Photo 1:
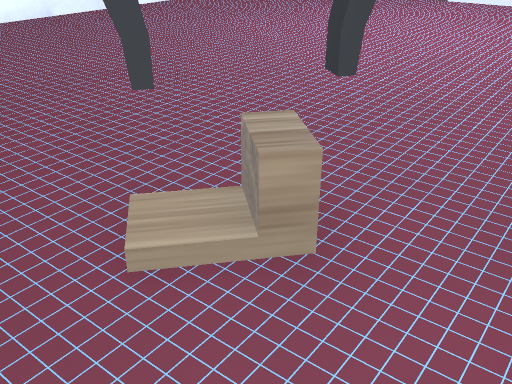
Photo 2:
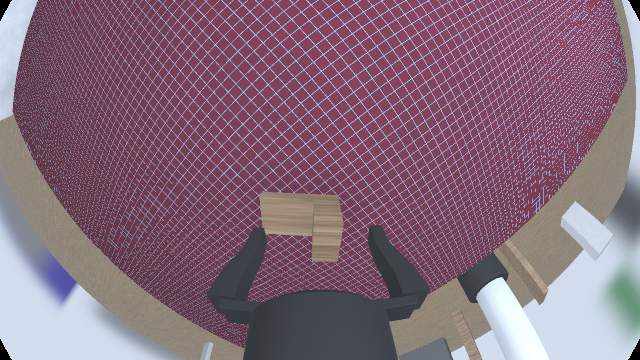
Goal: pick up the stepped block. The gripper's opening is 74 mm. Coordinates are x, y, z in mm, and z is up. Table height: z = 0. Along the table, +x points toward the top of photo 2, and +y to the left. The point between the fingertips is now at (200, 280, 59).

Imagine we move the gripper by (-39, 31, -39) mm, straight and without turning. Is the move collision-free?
No.
